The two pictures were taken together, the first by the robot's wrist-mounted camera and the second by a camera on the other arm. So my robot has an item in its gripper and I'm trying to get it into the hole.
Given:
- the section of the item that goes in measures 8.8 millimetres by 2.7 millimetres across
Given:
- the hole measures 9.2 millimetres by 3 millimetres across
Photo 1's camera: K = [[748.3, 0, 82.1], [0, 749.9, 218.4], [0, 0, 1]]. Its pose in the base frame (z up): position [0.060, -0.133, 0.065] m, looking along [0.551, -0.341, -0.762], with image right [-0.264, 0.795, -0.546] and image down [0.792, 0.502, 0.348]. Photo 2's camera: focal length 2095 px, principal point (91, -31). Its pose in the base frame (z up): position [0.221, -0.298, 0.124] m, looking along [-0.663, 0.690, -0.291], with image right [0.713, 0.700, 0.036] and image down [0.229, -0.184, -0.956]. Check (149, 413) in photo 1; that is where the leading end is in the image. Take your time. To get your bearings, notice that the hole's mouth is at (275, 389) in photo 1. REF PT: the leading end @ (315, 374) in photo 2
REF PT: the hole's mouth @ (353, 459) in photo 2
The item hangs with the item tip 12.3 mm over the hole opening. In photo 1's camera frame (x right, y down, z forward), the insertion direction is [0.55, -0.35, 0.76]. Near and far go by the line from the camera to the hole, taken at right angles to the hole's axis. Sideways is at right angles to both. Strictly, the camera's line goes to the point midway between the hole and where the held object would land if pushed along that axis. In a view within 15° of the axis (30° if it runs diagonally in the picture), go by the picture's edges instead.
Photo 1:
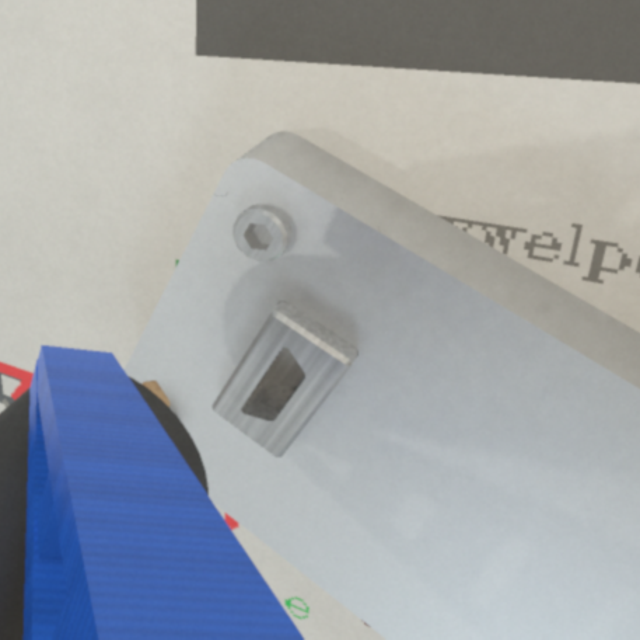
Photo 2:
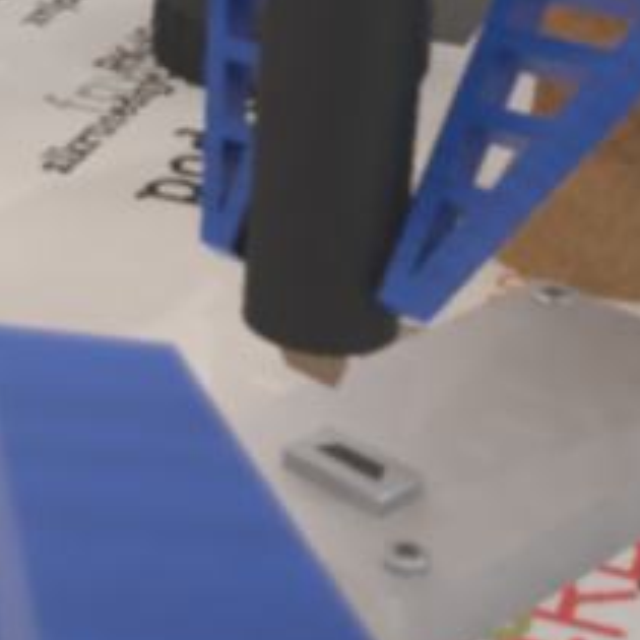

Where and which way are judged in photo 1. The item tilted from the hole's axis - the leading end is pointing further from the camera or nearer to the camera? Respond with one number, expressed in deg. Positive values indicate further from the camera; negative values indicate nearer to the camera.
0
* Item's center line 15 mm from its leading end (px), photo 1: (39, 539)
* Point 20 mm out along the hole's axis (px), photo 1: (175, 538)
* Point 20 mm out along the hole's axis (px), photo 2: (367, 288)
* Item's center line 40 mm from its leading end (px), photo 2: (344, 5)
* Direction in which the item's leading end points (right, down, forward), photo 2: [-0.04, 0.96, 0.29]
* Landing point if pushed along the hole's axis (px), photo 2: (308, 479)
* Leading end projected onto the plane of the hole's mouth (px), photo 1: (212, 341)
